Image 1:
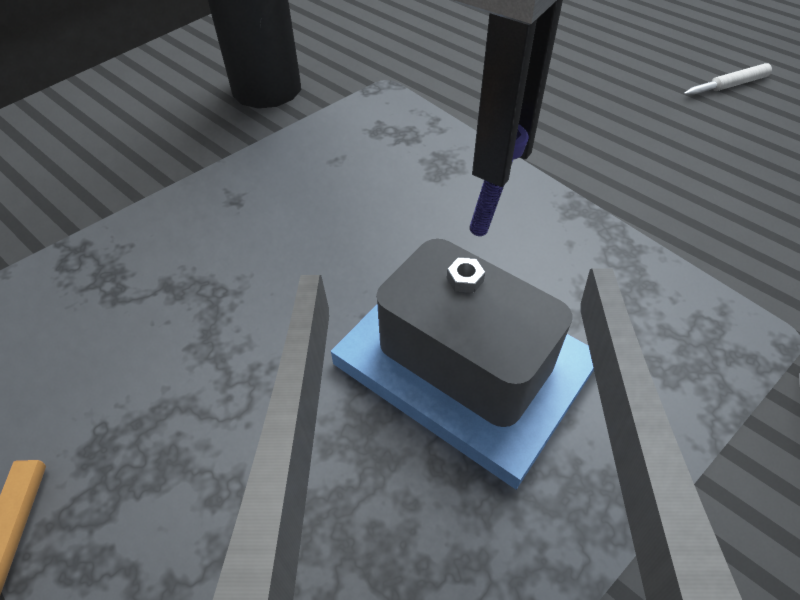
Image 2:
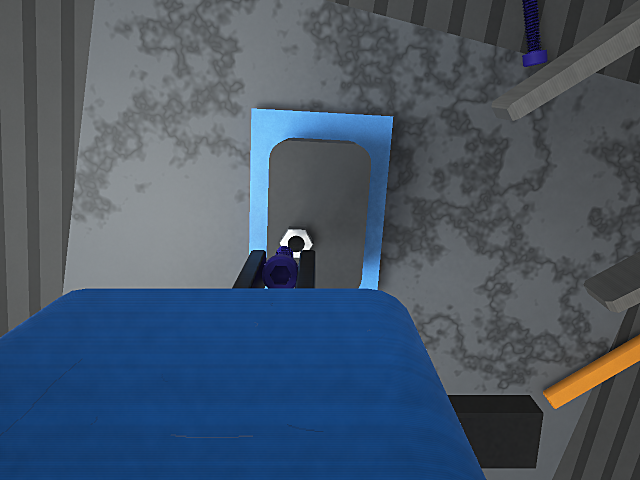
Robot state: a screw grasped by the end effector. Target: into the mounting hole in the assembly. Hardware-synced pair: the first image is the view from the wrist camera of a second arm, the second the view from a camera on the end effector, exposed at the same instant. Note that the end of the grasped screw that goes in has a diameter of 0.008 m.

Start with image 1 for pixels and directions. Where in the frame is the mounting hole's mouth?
[466, 270]

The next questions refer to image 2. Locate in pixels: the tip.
[284, 254]

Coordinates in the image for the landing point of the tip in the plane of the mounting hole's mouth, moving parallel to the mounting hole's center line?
[288, 241]

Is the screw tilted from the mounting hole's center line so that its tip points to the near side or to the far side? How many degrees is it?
Far side, 9°

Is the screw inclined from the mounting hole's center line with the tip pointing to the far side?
Yes

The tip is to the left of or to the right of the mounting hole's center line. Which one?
Left

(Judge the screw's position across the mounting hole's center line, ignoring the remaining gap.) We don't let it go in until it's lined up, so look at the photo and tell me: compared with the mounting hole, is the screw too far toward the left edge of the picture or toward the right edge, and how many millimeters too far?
Toward the left edge, 4 mm

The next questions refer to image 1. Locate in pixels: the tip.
[478, 229]

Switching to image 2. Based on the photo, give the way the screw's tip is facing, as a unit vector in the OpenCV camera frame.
[-0.05, -0.10, 0.99]

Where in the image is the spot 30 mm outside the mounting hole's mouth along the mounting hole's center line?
[292, 262]

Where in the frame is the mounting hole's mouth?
[296, 244]

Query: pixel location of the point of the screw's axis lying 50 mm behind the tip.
[281, 273]

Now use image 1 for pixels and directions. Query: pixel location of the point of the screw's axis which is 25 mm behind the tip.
[491, 189]

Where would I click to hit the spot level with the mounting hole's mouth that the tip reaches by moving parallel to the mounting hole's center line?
[473, 265]

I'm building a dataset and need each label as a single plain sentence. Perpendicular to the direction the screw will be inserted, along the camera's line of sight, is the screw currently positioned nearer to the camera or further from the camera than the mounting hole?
It is positioned further from the camera.
